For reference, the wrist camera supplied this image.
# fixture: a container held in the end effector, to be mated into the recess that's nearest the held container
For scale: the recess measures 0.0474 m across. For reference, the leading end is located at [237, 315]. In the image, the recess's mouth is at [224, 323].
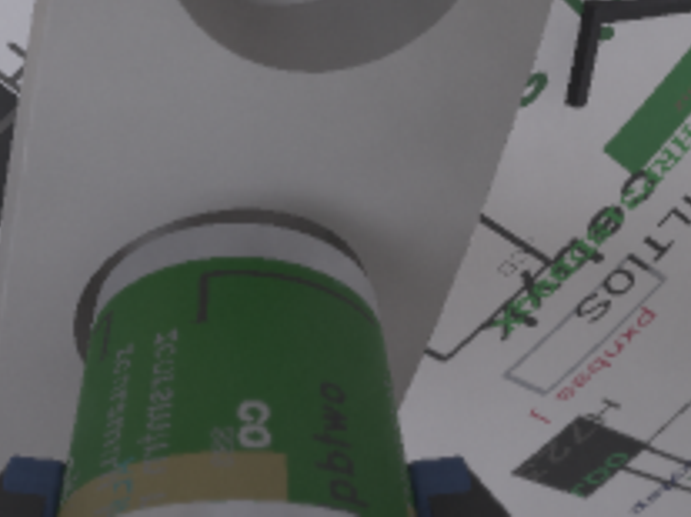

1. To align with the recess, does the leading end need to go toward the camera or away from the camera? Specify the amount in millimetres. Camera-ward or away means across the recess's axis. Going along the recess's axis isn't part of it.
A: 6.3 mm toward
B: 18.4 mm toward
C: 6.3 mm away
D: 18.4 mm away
C

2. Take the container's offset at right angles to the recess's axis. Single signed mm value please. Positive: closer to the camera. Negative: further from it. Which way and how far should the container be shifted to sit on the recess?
-6.3

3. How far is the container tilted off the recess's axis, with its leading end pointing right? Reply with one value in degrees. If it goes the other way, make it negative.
+11

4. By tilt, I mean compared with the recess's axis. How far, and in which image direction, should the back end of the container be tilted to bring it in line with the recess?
11° to the right

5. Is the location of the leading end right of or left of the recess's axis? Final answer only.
right

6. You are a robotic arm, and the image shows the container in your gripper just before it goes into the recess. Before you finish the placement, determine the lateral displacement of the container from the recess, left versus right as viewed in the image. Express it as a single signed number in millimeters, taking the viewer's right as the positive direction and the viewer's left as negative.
+2.1 mm

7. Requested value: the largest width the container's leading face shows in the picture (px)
251 px

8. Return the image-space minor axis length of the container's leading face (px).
165 px

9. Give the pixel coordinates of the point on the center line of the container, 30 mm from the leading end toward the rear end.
[237, 469]

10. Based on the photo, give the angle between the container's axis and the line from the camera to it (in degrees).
45°

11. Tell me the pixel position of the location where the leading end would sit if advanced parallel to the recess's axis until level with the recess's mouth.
[230, 293]

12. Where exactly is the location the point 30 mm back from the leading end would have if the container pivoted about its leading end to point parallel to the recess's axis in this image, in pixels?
[282, 460]
